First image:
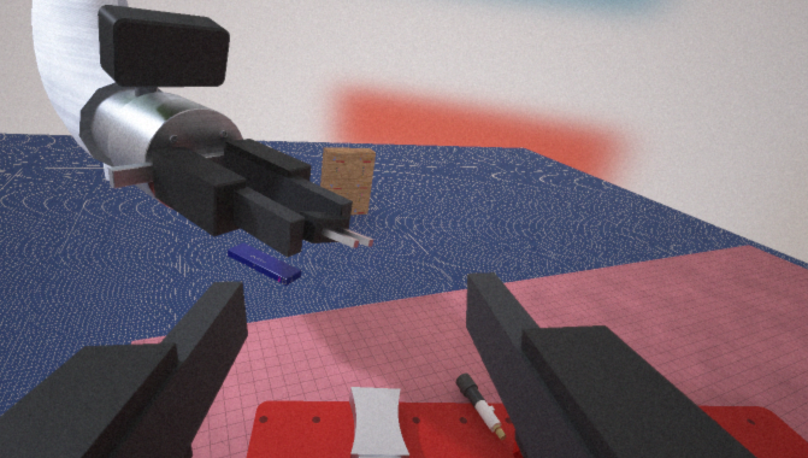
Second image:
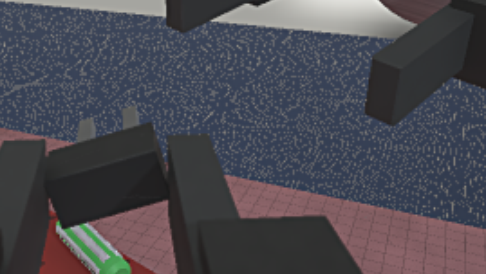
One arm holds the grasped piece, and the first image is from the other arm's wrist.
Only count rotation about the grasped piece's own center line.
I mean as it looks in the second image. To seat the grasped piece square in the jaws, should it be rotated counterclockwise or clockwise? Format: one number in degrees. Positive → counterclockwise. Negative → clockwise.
-15.9
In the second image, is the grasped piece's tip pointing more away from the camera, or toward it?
Away
